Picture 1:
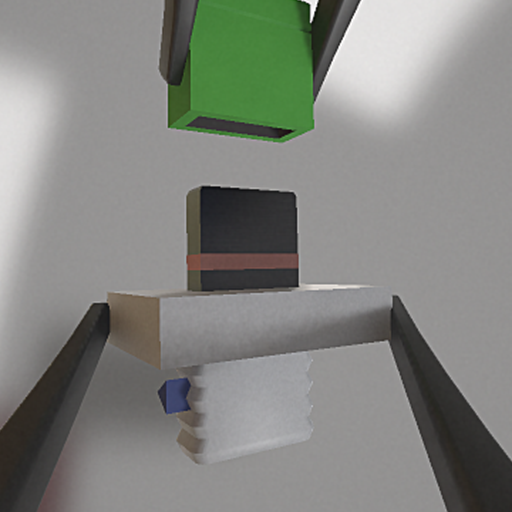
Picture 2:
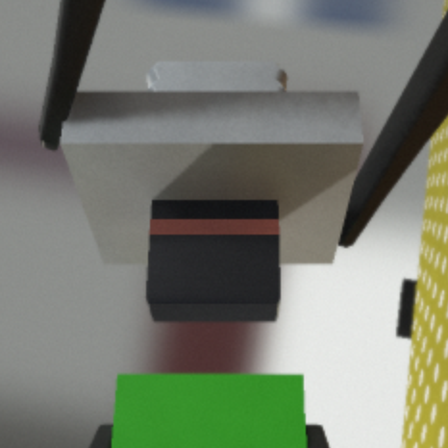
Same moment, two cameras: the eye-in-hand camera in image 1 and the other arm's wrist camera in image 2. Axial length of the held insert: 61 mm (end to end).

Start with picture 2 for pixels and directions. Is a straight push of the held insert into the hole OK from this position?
Yes. It's lined up and straight, so push it straight in.

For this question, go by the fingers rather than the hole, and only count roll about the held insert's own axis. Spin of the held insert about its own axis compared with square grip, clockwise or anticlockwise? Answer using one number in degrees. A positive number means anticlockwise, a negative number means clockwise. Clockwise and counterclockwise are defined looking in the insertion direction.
-30
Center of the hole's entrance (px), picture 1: (242, 128)
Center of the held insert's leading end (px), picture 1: (242, 191)
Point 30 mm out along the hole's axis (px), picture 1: (244, 247)
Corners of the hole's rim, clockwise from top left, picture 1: (185, 126), (199, 115), (296, 130), (278, 139)
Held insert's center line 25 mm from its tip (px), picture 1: (244, 292)
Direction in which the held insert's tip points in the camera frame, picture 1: [-0.02, -1.00, 0.08]
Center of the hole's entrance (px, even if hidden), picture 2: (211, 388)
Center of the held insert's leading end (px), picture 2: (214, 313)
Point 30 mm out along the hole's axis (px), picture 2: (214, 252)
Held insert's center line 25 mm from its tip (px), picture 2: (215, 208)
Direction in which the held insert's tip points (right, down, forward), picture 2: [0.00, 0.91, -0.41]
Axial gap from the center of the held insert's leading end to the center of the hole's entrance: 16.0 mm
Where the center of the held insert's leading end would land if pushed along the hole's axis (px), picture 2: (212, 388)
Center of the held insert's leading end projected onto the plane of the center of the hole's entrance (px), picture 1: (241, 128)
